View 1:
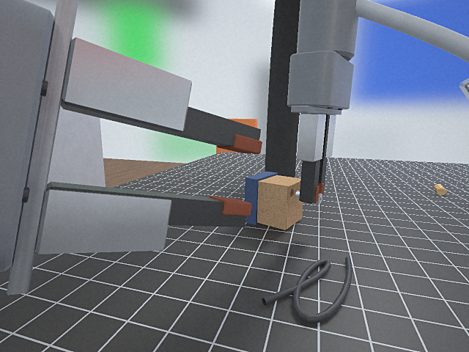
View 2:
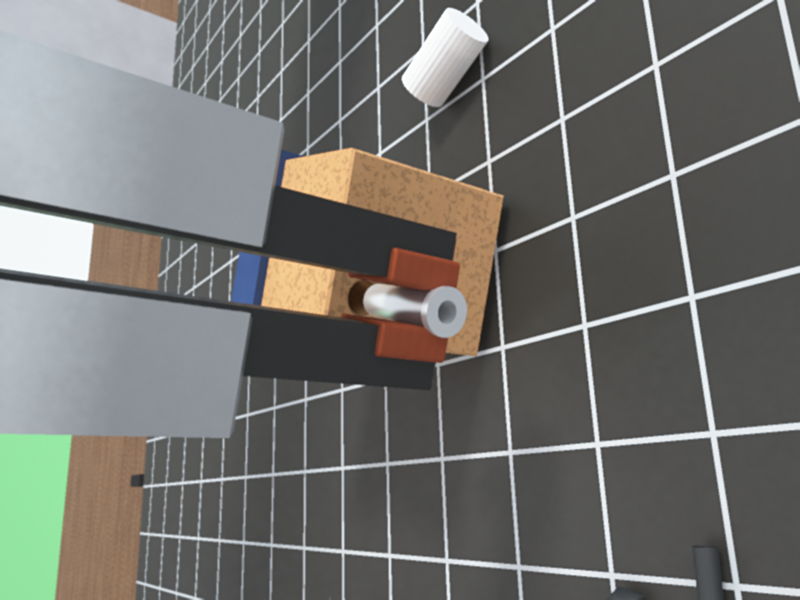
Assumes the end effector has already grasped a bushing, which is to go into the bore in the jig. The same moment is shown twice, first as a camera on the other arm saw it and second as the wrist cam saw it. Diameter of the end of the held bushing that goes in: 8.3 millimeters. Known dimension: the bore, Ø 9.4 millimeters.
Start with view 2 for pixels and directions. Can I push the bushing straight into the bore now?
Yes. It's lined up and straight, so guide it straight in.
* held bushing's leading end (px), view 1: (297, 194)
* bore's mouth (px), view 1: (292, 193)
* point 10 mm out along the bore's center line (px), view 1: (300, 194)
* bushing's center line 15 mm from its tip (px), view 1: (309, 196)
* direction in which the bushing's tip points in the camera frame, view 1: [-0.81, -0.13, 0.58]
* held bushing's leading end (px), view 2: (377, 300)
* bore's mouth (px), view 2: (364, 298)
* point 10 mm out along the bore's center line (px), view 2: (385, 301)
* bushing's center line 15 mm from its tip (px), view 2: (412, 306)
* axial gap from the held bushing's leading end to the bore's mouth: 6.2 mm
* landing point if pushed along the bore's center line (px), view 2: (364, 298)
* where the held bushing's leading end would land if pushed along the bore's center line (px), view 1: (292, 193)
